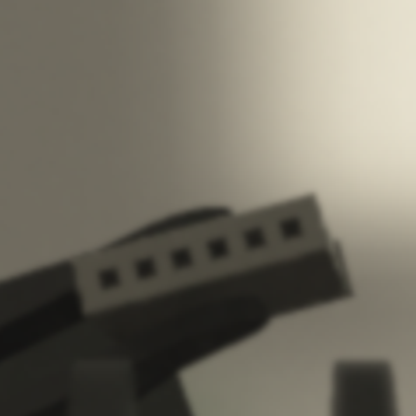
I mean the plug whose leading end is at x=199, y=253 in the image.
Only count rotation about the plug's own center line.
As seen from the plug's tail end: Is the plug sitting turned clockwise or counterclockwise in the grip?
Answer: counterclockwise
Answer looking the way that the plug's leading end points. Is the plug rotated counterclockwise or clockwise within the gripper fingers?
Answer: counterclockwise
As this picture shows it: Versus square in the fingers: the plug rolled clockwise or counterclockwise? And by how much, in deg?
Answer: 4° clockwise
